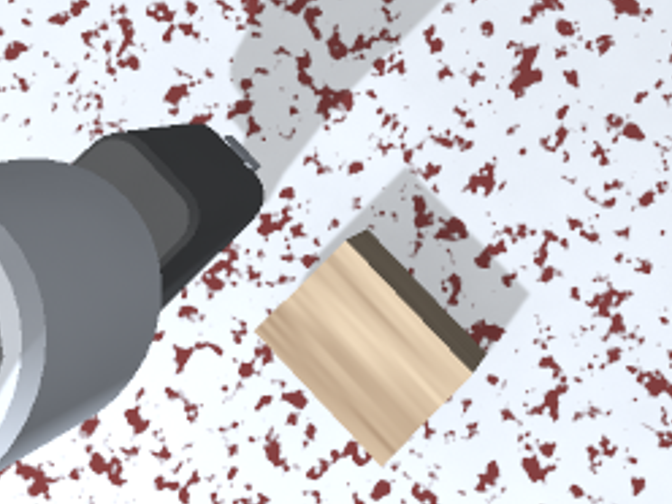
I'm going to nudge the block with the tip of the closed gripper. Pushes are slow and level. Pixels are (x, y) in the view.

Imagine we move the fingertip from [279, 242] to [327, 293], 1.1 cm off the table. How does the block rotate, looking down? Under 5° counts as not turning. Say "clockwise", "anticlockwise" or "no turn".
no turn
